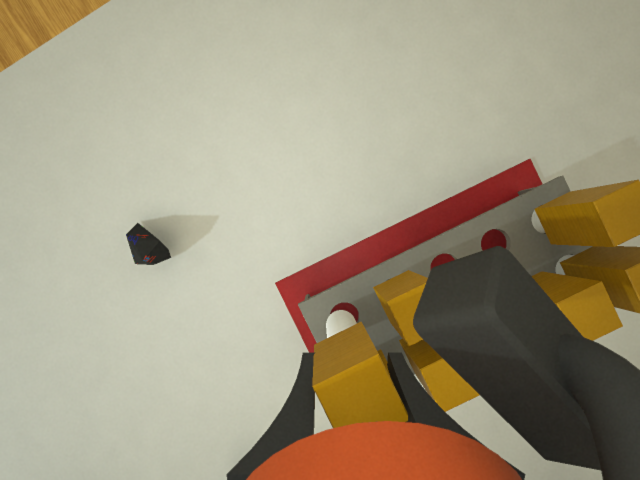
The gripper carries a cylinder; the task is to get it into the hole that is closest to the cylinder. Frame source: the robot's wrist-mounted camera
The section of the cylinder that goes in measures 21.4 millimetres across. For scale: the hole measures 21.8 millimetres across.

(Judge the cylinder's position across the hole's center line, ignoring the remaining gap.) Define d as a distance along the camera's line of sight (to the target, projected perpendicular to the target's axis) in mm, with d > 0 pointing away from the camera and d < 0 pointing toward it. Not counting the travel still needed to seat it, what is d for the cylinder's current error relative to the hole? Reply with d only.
3
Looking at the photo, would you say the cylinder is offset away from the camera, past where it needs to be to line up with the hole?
Yes
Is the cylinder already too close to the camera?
No
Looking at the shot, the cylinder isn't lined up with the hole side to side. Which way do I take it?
Right
